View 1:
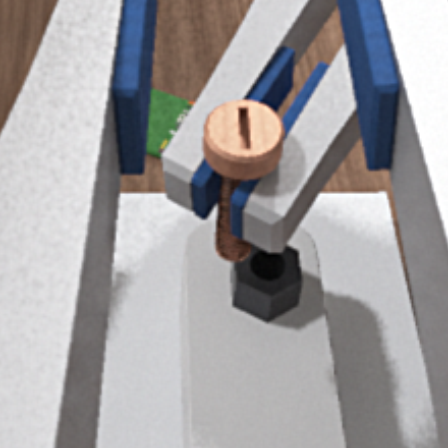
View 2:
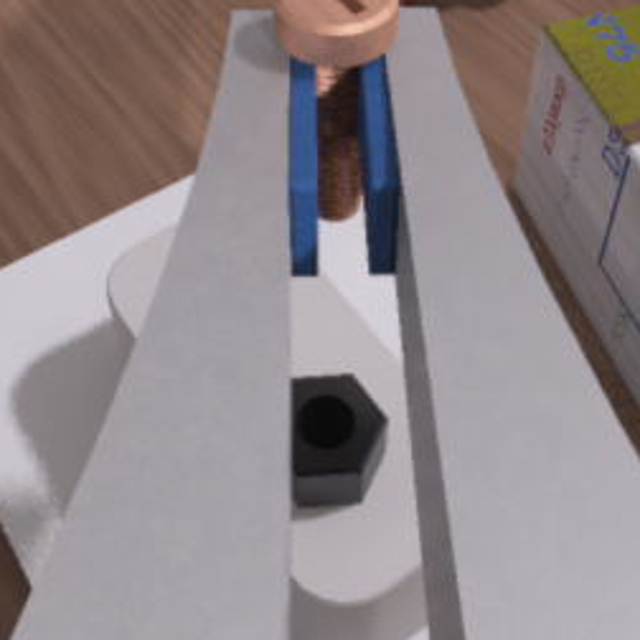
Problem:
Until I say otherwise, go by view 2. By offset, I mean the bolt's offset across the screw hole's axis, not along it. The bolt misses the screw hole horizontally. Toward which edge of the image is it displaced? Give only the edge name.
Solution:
right

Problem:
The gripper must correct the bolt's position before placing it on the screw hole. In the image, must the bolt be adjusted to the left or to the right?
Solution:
To the left

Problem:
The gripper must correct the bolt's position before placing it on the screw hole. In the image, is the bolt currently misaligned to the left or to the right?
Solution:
To the right

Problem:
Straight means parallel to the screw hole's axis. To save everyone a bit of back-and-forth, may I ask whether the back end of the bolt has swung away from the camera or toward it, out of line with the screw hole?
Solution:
Away

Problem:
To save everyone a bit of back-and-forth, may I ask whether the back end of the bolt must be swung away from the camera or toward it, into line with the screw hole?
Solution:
Toward

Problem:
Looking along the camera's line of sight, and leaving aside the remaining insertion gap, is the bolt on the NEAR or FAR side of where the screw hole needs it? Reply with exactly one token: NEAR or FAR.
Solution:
FAR

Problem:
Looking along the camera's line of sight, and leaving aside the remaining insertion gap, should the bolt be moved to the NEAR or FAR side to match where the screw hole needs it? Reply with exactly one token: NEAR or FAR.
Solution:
NEAR
